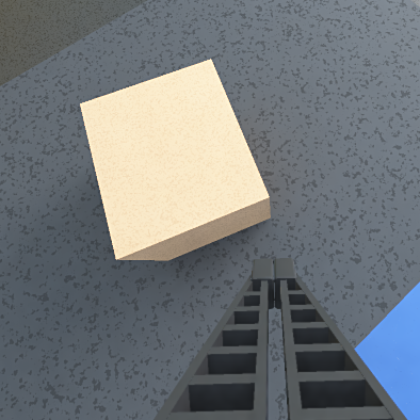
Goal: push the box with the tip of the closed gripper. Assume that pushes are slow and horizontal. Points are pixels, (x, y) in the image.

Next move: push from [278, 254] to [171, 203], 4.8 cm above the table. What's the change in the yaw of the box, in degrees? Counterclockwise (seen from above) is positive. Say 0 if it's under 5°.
-23
